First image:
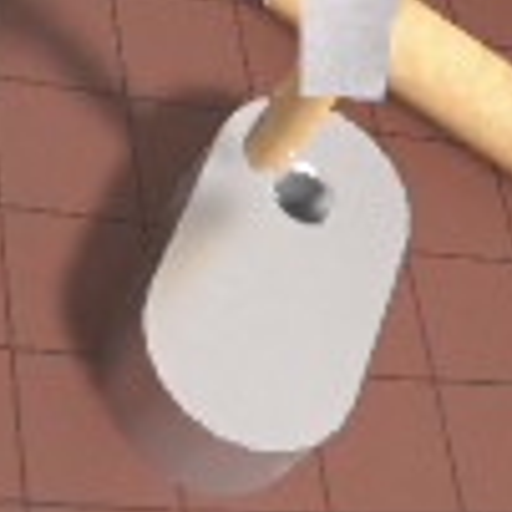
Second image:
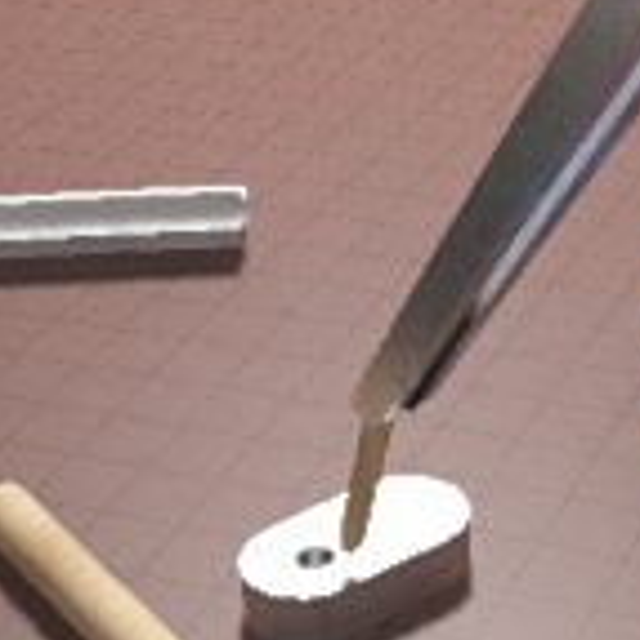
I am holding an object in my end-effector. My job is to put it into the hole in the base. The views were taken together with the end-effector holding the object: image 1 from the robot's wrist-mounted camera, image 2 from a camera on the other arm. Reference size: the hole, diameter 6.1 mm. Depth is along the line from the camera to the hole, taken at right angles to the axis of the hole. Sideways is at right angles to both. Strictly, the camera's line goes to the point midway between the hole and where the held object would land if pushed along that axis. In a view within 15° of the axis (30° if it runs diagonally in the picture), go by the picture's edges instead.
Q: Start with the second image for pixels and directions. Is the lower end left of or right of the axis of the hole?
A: right
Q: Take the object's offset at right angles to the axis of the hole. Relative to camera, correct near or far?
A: Far
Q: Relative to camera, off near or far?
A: Near
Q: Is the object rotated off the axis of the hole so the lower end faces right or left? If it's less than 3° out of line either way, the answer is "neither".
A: left
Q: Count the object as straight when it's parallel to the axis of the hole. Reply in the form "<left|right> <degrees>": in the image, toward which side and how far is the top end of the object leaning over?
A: right 14
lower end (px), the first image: (258, 159)
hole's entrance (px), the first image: (304, 193)
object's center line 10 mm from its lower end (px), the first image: (291, 113)
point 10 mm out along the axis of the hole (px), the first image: (355, 136)
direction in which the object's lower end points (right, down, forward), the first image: [-0.19, 0.54, 0.82]
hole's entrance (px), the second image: (314, 557)
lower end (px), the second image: (348, 551)
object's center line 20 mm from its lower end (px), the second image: (374, 440)
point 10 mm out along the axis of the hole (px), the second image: (311, 504)
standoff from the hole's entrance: 3 mm
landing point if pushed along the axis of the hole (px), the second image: (349, 567)
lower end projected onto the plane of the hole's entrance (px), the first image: (243, 177)
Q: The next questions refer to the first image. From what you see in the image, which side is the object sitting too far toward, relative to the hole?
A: The left
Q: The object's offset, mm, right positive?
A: -5 mm
